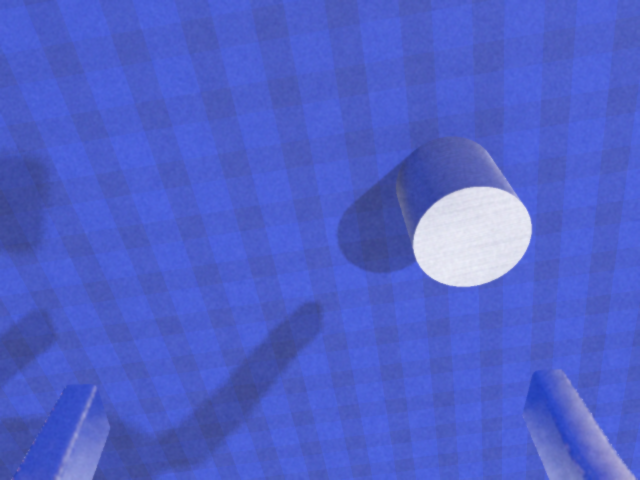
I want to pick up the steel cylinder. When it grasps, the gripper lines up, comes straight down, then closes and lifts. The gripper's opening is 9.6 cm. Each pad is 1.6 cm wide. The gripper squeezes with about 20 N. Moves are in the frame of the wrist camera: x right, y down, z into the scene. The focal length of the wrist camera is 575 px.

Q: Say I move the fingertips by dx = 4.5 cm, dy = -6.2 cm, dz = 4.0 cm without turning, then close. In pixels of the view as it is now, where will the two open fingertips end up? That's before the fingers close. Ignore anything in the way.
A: (306, 160) and (629, 151)

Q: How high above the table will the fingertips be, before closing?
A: 2.7 cm

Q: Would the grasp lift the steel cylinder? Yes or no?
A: No
